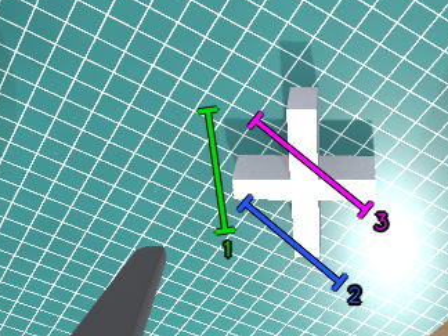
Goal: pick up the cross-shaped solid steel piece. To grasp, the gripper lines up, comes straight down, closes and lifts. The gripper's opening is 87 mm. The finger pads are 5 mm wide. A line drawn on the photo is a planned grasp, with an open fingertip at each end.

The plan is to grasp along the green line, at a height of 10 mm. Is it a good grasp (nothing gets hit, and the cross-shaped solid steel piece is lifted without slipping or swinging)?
No
